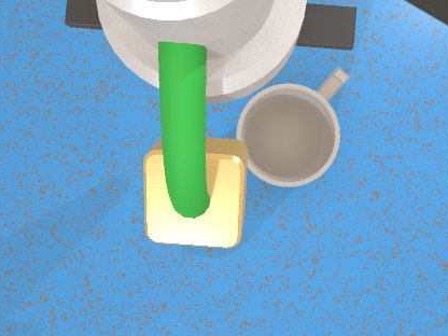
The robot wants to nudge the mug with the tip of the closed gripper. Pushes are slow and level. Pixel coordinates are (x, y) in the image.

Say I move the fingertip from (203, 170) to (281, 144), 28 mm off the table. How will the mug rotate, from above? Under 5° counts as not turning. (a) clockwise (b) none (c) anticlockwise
c
